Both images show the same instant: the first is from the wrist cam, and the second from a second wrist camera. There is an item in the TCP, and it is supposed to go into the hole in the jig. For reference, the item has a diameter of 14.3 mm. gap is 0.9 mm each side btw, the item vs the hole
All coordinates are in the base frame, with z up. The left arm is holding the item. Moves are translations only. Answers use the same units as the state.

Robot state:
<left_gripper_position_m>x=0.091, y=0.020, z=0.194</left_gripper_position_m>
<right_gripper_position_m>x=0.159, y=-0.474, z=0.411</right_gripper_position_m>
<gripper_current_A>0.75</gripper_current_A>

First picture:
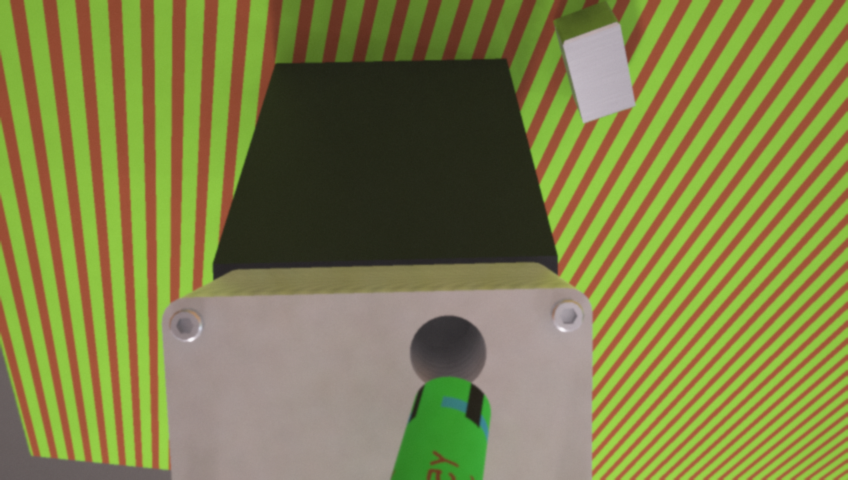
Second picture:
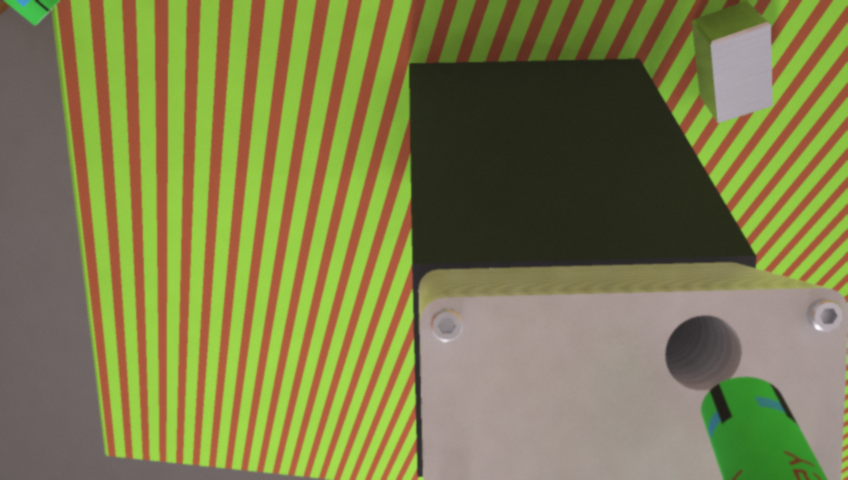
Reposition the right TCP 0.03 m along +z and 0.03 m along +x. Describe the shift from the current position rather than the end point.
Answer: x=0.030, y=0.000, z=0.030
